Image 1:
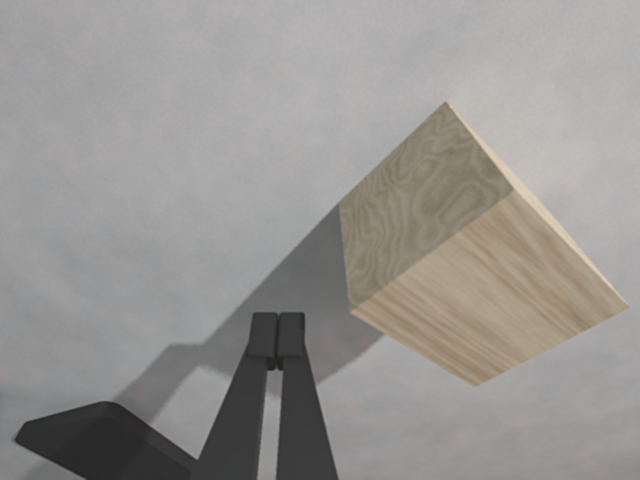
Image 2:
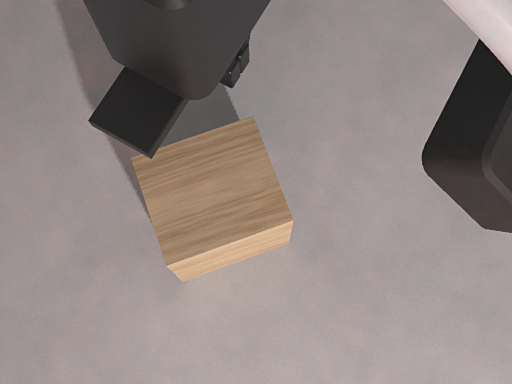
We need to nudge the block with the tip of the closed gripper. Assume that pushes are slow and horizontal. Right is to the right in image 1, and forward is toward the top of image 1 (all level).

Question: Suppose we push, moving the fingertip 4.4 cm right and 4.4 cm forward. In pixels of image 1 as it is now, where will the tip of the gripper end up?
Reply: (443, 200)

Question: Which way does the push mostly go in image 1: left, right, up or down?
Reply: right

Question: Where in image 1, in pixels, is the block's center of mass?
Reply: (460, 245)

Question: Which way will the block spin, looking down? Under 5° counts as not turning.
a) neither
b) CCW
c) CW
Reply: c

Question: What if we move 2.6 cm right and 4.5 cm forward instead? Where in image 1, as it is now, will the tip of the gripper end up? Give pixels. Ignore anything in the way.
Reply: (374, 198)

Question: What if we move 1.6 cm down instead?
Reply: (282, 284)

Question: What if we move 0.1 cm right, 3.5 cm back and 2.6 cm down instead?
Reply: (290, 326)

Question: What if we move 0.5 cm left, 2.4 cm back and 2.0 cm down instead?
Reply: (272, 320)
